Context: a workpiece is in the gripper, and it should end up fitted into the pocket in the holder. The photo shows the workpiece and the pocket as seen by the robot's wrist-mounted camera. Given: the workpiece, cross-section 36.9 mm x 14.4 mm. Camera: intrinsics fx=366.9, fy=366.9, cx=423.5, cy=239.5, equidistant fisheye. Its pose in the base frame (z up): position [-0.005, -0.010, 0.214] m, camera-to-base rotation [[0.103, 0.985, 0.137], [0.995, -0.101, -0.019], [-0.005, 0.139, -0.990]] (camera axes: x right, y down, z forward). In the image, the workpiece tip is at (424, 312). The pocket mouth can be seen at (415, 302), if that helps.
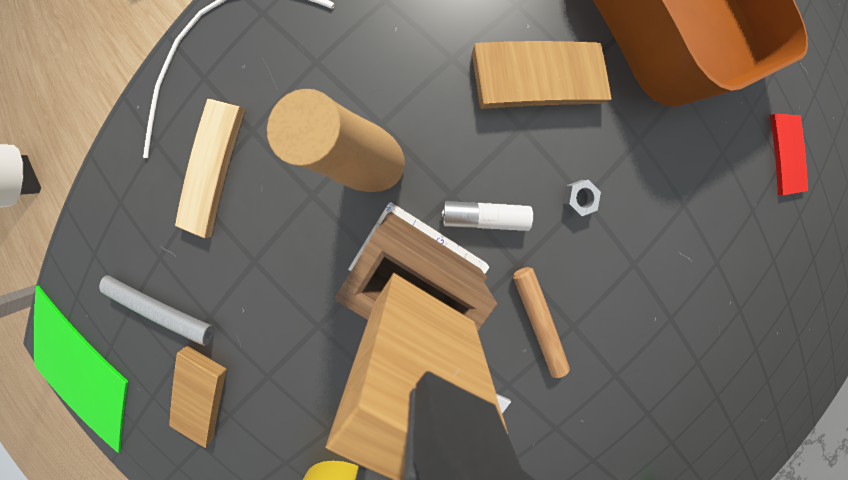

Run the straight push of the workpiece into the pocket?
Not yet. Swing the workpiece's tail end 4 deg closer to the camera, pivoting on its leading end. Move the workpiece 3.8 mm left and 2.4 mm closer to the camera. Then slide it straight in.
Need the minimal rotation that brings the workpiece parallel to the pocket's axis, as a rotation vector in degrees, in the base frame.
[0, -4, 0]
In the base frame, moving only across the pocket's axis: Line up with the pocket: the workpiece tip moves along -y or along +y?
-y
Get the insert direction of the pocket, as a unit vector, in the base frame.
[0.00, 0.00, -1.00]
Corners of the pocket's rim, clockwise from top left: (383, 257), (469, 310), (445, 345), (360, 294)
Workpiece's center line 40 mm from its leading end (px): (424, 365)
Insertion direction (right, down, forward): [0.00, -0.14, 0.99]
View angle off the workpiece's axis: 23 deg
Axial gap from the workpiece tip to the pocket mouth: 3.7 mm
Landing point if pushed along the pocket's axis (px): (424, 309)
